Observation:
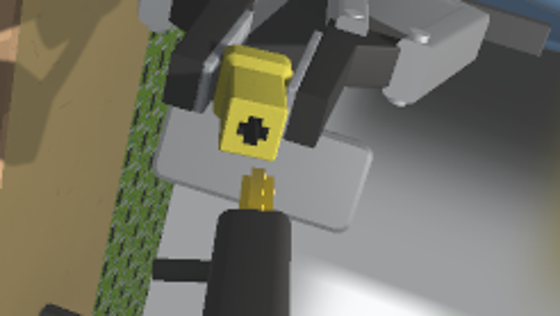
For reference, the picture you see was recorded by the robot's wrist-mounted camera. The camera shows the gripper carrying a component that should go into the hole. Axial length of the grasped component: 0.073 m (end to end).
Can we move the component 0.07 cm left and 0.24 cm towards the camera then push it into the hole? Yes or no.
No. That move goes the wrong way. Swing the component's rear end 3 degrees right, pivoting on its tip. Twist it 12 degrees clockwise, as seen from its rear end. Move the component 0.07 cm left and 0.24 cm away from the camera. Then slide it straight in.

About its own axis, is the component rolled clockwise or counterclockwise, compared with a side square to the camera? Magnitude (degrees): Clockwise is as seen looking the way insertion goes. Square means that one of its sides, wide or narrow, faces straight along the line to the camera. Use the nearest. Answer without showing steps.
3 degrees counterclockwise

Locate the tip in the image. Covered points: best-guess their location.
(258, 181)

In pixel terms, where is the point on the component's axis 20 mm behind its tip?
(252, 254)

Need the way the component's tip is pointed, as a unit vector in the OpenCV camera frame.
[0.01, -0.52, 0.86]

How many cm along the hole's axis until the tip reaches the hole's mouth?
2.27 cm

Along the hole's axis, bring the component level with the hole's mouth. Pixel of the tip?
(256, 117)
